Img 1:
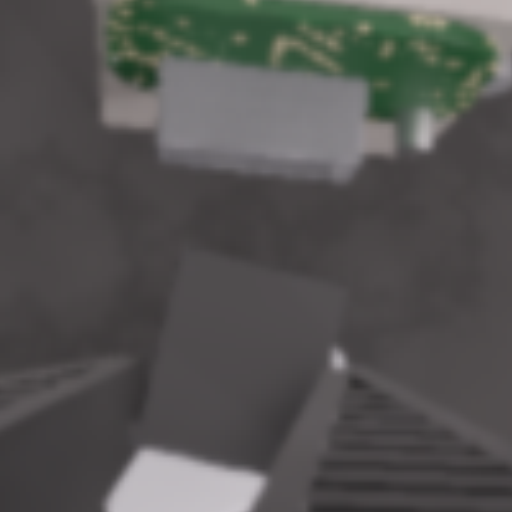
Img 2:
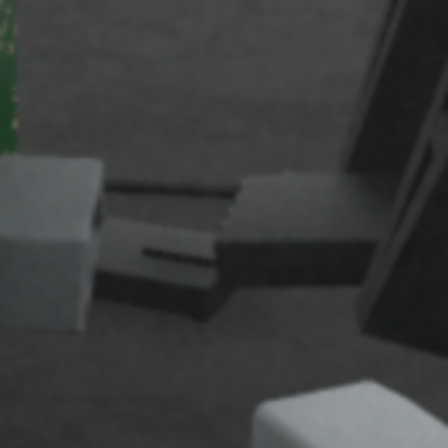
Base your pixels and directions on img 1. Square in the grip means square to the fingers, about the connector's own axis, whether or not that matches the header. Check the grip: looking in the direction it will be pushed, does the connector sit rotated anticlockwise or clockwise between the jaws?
It sits rotated clockwise between the jaws.
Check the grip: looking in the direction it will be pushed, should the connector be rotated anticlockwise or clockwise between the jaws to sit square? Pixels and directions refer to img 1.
It should be rotated anticlockwise between the jaws.
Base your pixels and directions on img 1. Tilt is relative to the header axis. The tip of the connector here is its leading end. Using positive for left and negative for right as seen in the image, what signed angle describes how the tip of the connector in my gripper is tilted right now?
-8°
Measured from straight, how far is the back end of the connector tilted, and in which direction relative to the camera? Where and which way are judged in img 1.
8°, toward the camera
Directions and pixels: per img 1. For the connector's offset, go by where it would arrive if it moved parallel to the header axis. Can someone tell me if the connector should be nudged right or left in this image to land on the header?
It should be nudged left.
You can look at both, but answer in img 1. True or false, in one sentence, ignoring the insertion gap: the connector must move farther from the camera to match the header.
True, it must move farther from the camera.
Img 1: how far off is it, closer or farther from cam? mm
closer, 1 mm
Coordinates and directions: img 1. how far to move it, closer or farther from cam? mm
farther, 1 mm
